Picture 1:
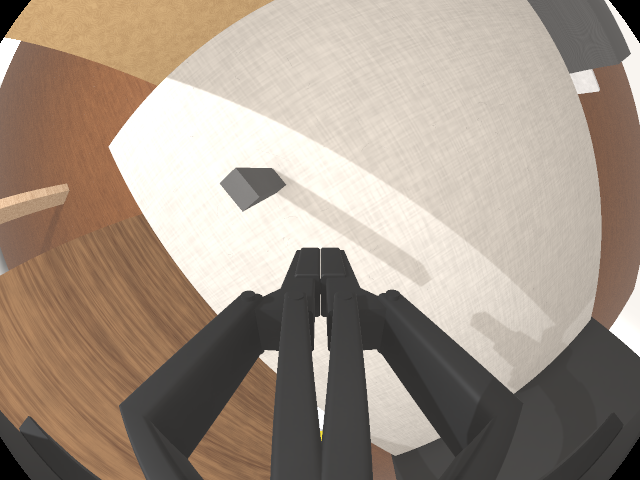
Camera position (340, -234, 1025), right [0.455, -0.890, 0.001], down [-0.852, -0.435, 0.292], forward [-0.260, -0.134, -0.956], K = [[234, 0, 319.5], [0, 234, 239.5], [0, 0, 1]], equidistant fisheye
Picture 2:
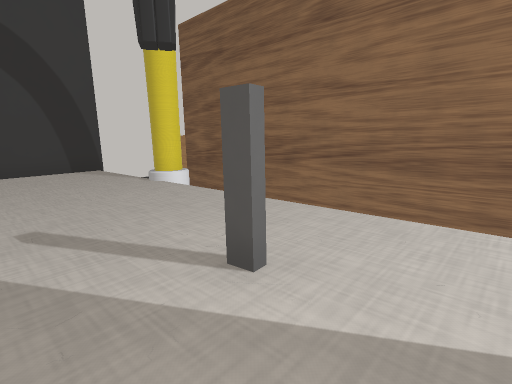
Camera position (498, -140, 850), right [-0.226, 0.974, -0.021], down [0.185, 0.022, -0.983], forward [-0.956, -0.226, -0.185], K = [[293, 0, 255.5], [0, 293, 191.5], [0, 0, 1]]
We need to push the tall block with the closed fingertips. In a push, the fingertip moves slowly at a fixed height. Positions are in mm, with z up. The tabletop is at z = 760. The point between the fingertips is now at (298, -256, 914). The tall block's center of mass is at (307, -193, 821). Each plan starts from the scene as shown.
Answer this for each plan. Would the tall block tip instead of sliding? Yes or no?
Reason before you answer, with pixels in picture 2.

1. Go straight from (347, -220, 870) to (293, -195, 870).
Center of mass: (244, 180)
Path: (174, 101) to (244, 108)
The push is 110 mm up, and the edge of the base is 9 mm past the center of mass.
Tipping takes table friction over about 0.1, and most tables have more.
Answer: Yes

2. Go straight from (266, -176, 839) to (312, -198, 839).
Center of mass: (244, 180)
Path: (278, 150) to (235, 154)
The push is 79 mm up, and the edge of the base is 8 mm past the center of mass.
Tipping takes table friction over about 0.1, and most tables have more.
Answer: Yes
